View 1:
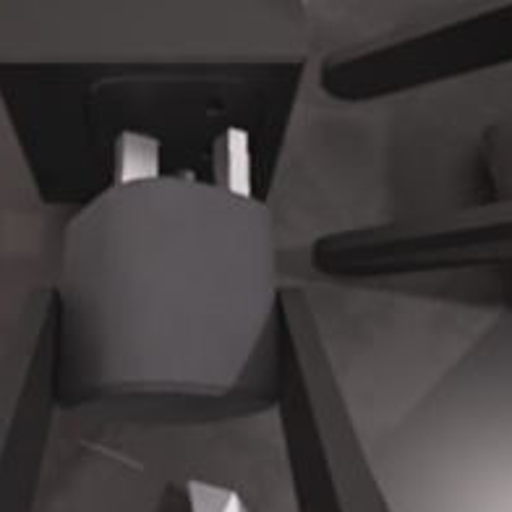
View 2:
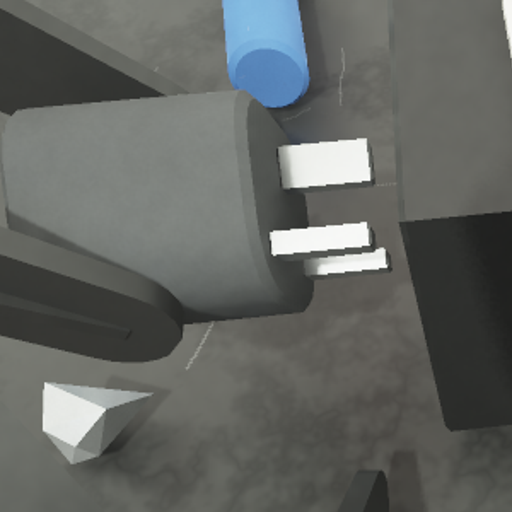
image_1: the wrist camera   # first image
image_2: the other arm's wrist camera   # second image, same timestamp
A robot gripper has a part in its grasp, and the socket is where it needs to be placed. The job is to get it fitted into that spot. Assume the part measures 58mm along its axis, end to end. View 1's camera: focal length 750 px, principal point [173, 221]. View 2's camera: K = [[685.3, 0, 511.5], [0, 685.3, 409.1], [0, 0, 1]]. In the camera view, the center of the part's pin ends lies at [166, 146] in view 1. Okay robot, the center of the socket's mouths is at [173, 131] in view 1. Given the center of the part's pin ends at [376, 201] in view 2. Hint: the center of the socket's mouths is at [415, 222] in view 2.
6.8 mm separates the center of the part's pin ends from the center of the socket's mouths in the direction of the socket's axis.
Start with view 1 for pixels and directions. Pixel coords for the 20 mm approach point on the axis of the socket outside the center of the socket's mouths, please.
[174, 209]
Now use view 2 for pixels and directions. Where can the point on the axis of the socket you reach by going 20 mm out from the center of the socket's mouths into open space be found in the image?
[315, 232]
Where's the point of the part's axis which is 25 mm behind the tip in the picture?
[247, 213]
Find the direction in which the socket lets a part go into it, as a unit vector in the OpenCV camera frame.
[0.99, -0.11, 0.04]
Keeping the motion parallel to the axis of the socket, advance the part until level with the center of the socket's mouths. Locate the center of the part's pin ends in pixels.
[411, 198]
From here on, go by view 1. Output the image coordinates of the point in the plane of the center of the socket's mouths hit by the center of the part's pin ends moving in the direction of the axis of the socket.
[167, 120]
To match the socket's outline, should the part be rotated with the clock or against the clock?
against
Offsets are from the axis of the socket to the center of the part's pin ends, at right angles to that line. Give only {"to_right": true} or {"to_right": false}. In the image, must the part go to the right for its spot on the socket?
{"to_right": true}
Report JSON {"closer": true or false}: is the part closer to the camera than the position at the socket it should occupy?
{"closer": true}
